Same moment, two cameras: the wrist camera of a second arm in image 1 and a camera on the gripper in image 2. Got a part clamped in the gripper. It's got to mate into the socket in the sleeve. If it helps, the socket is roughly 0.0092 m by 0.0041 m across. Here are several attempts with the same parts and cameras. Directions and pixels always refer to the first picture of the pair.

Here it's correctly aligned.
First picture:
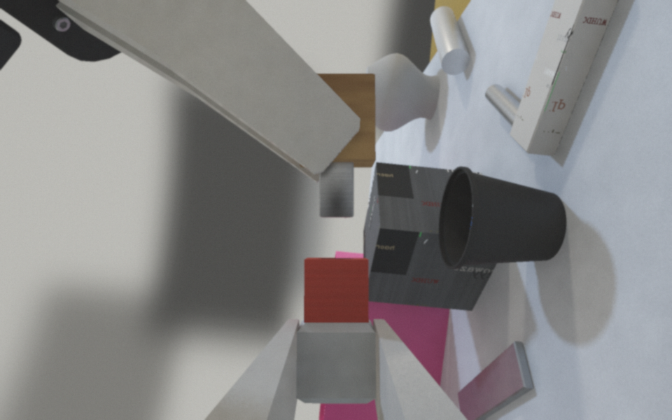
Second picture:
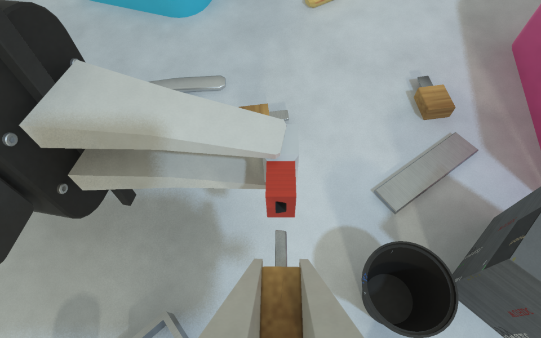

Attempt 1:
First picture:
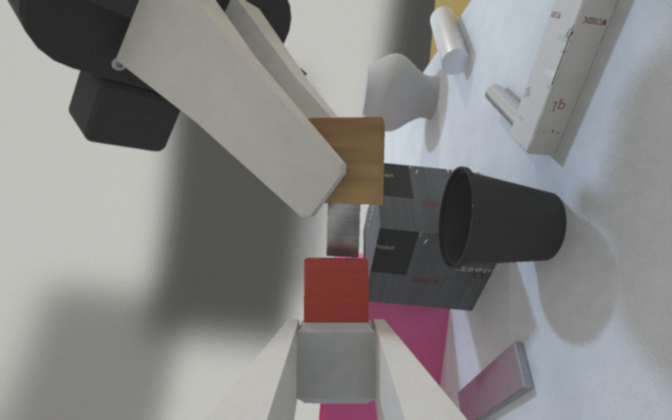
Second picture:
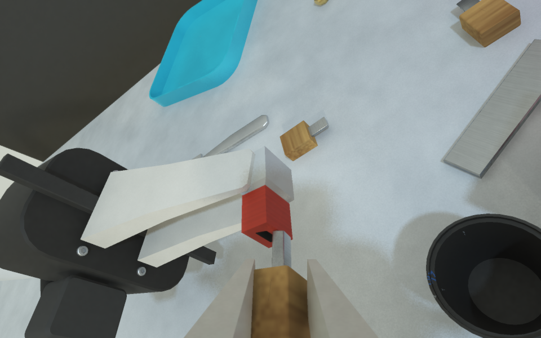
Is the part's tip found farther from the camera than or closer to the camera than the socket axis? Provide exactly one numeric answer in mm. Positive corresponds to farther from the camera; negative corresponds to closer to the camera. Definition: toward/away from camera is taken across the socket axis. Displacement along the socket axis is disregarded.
4.9

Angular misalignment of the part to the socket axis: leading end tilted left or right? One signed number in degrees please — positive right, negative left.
-2

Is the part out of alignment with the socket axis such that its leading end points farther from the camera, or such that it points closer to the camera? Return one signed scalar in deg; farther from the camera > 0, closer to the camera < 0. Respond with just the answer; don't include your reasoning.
5

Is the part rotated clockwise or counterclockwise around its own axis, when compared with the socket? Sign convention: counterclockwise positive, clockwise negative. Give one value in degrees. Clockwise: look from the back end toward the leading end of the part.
-11

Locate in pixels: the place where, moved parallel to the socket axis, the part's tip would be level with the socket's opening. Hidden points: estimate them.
[343, 257]

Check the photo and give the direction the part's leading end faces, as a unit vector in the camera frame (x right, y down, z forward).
[-0.03, 1.00, 0.01]

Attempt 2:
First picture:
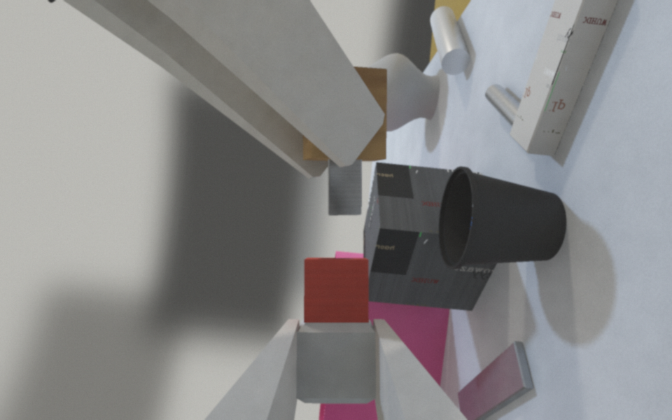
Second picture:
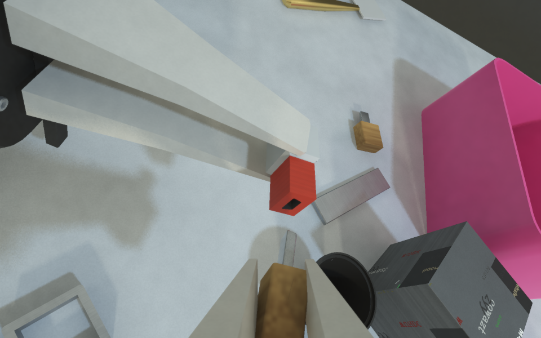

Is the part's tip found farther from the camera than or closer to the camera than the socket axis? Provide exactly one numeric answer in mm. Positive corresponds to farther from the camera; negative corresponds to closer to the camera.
-0.2

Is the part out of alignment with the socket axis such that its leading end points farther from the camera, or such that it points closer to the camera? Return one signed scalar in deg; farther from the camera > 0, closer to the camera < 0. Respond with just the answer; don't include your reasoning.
8

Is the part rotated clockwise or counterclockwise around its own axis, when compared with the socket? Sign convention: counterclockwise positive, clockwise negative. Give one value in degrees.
13

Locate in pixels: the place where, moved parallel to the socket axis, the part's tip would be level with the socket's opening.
[343, 258]

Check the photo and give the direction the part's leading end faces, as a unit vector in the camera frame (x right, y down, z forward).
[0.00, 1.00, 0.07]

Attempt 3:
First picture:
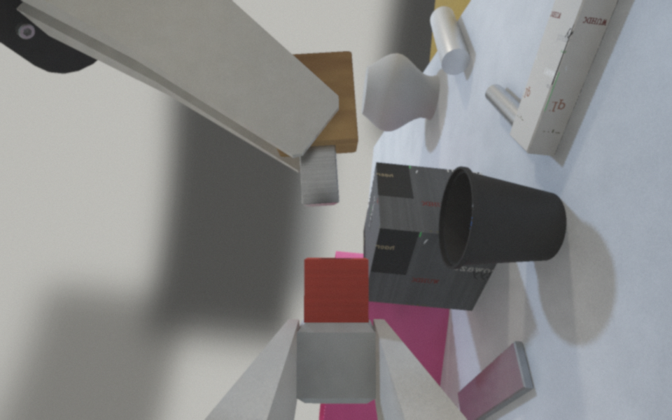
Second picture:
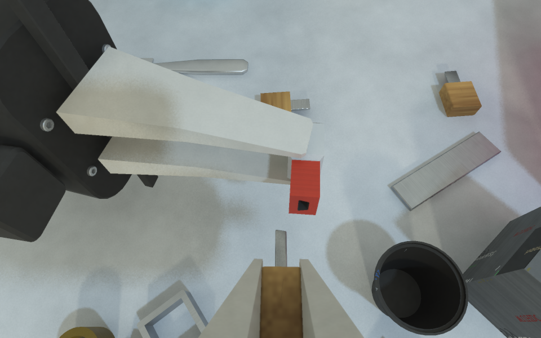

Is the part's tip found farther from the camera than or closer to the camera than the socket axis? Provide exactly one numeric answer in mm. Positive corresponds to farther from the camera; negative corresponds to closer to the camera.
-7.5

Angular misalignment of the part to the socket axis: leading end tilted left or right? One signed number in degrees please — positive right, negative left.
4

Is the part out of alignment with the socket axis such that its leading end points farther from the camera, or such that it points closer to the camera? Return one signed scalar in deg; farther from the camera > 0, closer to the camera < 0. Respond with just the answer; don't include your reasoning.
-4

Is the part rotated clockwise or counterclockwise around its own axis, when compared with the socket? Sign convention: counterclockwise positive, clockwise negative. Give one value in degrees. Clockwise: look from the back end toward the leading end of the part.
0

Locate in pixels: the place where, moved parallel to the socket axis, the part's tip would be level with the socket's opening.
[320, 259]

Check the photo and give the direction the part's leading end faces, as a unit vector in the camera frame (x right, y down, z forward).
[0.07, 0.99, -0.15]

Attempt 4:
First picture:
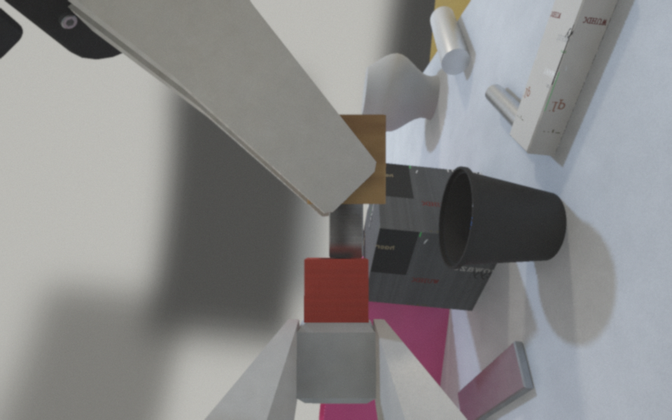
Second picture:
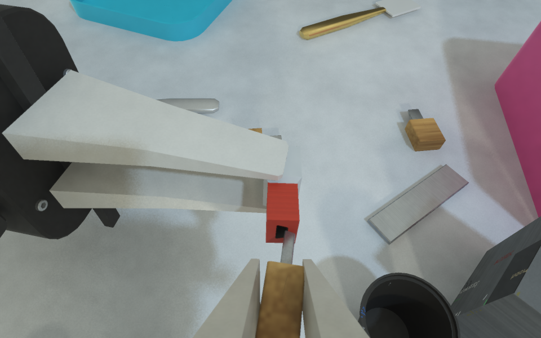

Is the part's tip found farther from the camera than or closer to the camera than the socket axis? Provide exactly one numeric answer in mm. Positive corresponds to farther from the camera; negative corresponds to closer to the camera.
2.8

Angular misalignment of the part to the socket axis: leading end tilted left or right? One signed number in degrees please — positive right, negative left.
0

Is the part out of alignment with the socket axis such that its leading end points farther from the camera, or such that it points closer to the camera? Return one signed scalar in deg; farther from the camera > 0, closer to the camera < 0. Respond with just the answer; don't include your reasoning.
8

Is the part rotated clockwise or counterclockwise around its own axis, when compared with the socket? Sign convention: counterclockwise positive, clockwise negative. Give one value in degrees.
0

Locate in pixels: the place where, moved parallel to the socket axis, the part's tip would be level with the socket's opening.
[345, 258]

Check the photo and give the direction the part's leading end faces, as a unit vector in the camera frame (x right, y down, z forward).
[0.00, 1.00, 0.05]
